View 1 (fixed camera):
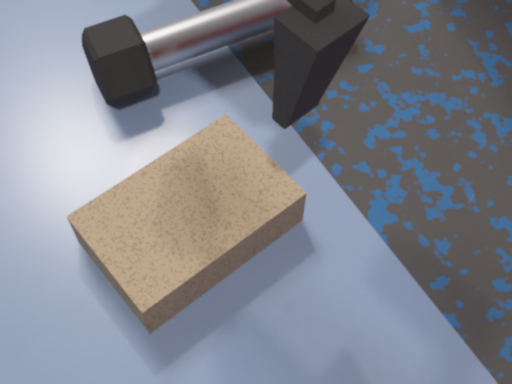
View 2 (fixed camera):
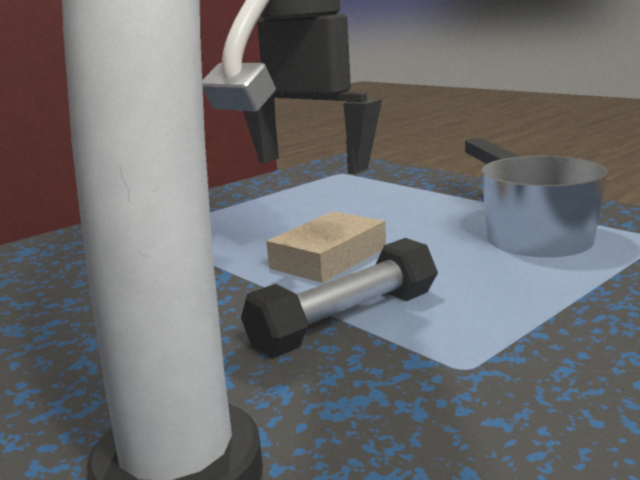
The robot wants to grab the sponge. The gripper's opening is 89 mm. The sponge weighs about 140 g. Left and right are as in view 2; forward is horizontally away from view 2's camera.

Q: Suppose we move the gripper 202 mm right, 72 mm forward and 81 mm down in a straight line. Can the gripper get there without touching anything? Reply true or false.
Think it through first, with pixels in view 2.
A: Path of the gripper's tip: (311, 165) to (521, 214)
Height above the table: 101 mm to 20 mm
After 141 mm, a finger hits the pan at (510, 183).
Answer: false
